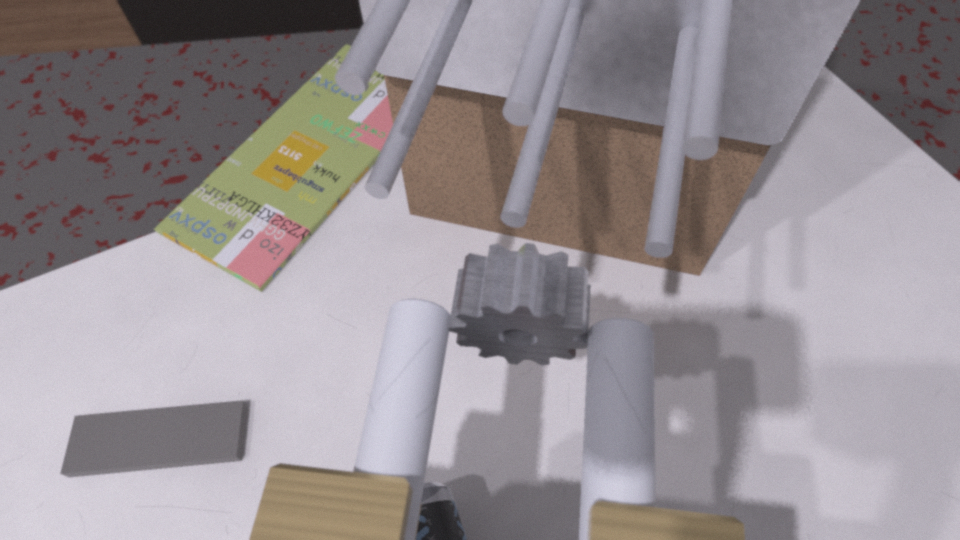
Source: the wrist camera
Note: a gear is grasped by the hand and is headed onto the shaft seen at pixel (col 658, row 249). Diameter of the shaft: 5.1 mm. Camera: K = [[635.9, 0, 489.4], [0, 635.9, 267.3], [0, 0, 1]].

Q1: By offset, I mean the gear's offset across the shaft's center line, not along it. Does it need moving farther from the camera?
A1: No.

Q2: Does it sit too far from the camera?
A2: Yes.

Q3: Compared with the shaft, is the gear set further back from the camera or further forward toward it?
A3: Further back

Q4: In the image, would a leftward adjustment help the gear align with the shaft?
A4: No

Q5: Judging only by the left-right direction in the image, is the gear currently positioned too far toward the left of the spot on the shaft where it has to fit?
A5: Yes

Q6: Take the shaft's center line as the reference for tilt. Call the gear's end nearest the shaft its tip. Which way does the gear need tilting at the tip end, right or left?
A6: Right

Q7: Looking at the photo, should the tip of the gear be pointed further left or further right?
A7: It should be pointed further right.
